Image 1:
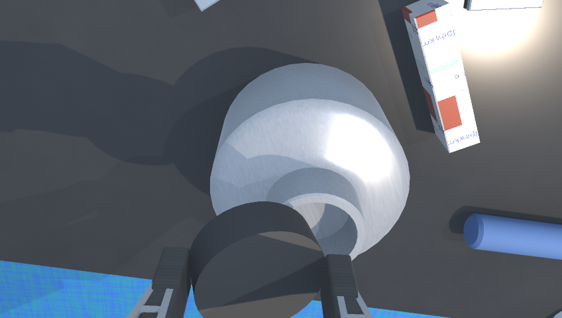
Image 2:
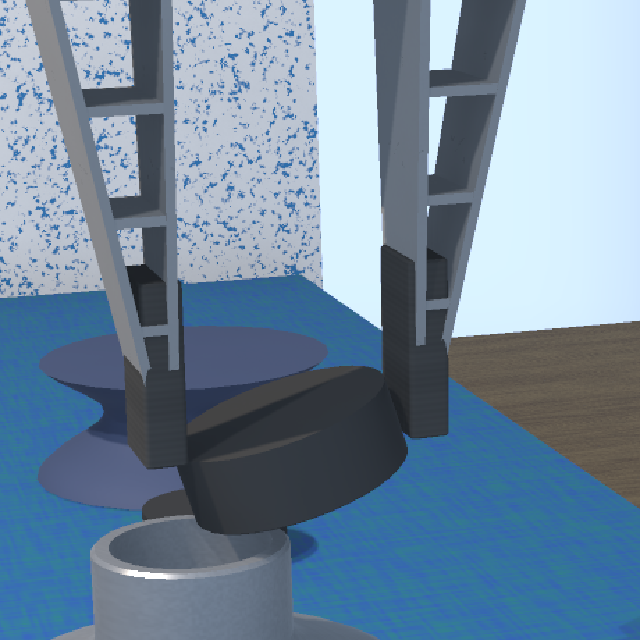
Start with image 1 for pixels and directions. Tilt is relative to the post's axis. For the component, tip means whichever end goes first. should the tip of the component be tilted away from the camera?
yes
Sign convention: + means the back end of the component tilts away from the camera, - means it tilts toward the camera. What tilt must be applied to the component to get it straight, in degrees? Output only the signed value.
-3
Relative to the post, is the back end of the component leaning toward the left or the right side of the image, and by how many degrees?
Toward the right side, 16 degrees
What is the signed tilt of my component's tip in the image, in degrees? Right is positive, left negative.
-16°
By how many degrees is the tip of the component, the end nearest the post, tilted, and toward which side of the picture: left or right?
16° to the left
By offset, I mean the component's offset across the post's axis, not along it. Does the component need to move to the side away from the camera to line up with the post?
Yes
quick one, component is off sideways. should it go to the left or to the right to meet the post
to the right
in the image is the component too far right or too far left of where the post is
too far left
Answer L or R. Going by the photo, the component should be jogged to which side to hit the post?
R
